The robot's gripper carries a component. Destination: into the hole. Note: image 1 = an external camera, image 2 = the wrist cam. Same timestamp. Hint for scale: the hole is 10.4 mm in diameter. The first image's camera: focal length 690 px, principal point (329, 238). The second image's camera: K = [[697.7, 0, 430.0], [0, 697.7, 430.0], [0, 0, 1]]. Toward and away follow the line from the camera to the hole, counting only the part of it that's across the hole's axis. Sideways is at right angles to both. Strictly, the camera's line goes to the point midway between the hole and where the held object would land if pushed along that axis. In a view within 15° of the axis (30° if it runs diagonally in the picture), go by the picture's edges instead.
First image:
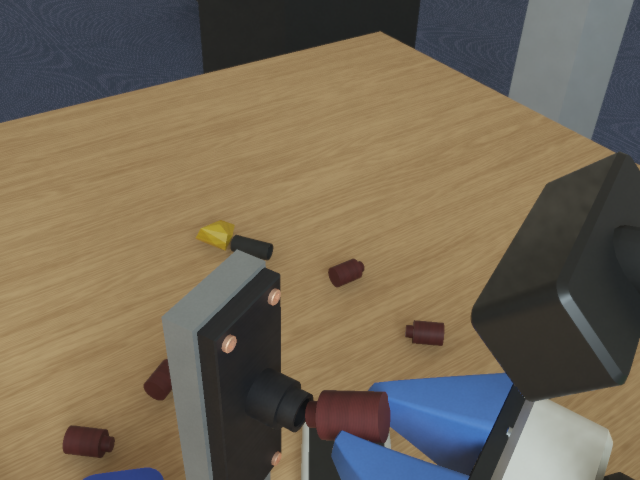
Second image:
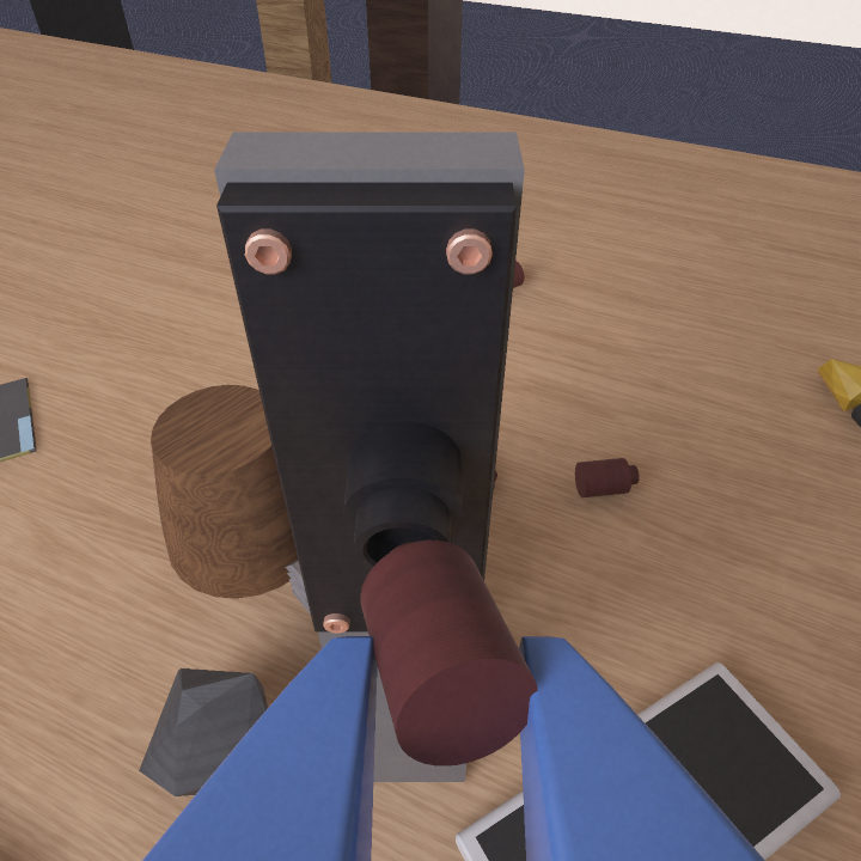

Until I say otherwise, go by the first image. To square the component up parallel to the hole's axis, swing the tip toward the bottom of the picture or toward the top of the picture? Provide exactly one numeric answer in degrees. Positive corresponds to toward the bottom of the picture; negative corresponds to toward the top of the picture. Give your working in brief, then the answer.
Tip at (309, 414)
20 mm back along its center line: (365, 416)
If it were straight, that would be at (361, 439)
The difference has a component of 22.8 px toward the top of the picture
At about 3.06 px/mm, that's 22.8 / 3.06 = 7.5 mm
Its tail end leans asin(7.5 / 20) = 22° that way, so its tip points toward the bottom of the picture
=> -22
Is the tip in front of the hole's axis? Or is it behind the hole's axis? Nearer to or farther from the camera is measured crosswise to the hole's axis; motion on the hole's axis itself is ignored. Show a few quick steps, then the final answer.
The first image: tip at (309, 414), hole at (302, 413)
The second image: tip at (411, 566), hole at (402, 551)
Let g be the gap along the axis, d the offset away from the first image's camera, and s the offset downward in the first image
s ≈ -0.7 mm
In the first image it looks 2.3 mm out along the axis: 0.95 g + 0.31 d = 2.3
In the second image it looks 1.3 mm across the axis (right is positive): 0.6 d - 0.8 s = 1.3
Solving: g = 2.0 mm, d = 1.2 mm
=> behind
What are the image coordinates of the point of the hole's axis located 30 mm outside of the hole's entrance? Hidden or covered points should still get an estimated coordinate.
(380, 451)
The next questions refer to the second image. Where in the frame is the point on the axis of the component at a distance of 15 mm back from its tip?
(440, 640)
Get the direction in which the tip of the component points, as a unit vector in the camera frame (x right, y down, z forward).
[-0.27, -0.46, 0.85]
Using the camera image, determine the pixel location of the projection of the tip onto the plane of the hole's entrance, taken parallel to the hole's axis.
(411, 554)
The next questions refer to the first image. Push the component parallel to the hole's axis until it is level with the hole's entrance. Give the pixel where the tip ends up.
(304, 411)
